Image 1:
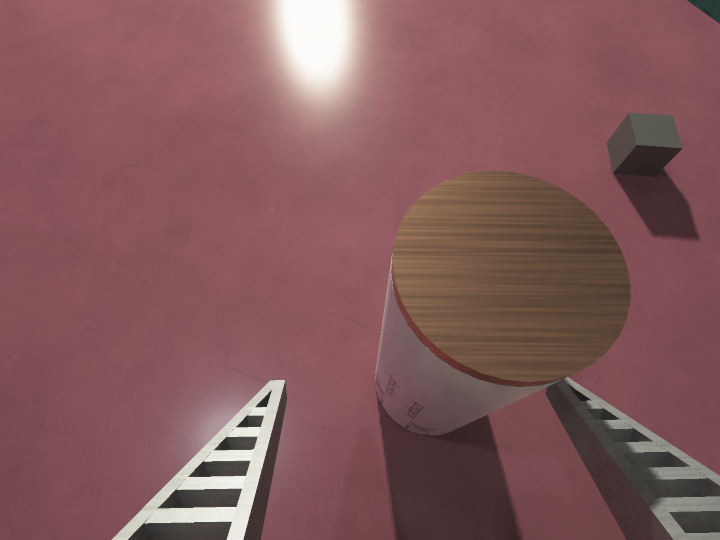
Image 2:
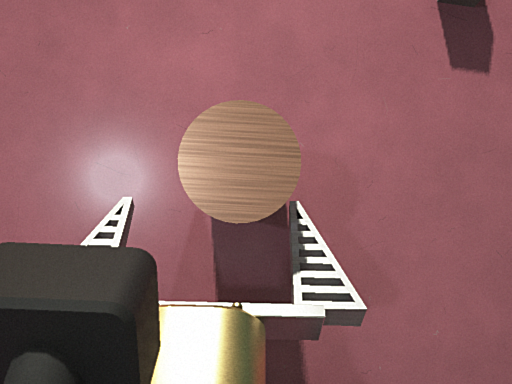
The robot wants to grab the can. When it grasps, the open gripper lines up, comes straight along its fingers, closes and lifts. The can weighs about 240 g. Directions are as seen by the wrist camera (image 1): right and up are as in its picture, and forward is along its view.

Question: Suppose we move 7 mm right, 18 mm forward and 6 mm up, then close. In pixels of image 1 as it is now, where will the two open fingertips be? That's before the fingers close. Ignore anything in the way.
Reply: (315, 357) and (545, 352)

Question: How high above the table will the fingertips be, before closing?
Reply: 70 mm

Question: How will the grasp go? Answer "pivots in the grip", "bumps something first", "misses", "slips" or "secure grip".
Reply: secure grip
